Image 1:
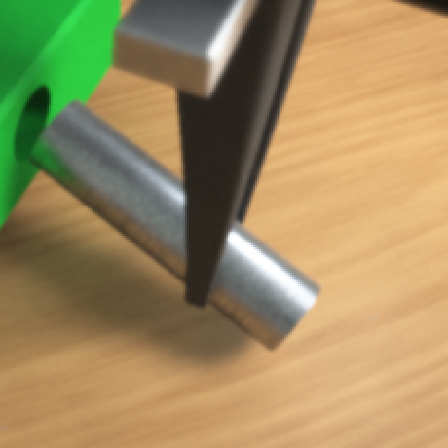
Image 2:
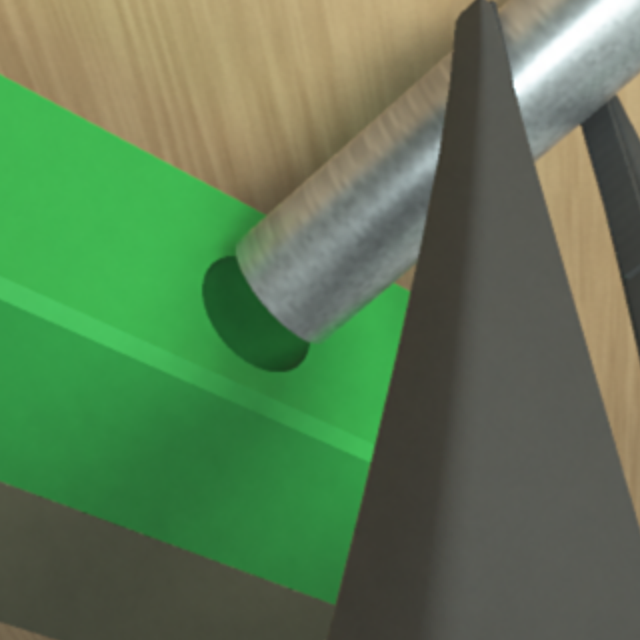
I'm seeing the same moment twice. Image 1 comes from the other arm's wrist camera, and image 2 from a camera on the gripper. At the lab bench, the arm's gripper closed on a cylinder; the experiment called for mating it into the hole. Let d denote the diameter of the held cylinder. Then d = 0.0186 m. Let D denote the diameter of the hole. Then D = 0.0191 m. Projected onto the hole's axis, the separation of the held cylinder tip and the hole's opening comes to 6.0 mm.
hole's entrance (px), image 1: [32, 123]
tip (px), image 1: [55, 131]
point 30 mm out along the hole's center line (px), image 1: [149, 164]
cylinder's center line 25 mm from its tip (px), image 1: [138, 196]
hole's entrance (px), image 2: [257, 312]
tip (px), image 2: [282, 290]
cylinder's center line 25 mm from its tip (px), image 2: [414, 175]
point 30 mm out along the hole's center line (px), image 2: [392, 192]
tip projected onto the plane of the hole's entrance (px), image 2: [257, 312]
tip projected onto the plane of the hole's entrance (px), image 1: [32, 123]
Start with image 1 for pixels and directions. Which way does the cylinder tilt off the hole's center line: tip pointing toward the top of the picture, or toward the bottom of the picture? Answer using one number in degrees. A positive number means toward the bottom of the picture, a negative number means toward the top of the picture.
-18
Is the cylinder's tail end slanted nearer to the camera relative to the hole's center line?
no
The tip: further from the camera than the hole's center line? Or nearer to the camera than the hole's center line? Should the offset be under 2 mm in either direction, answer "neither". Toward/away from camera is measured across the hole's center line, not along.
neither
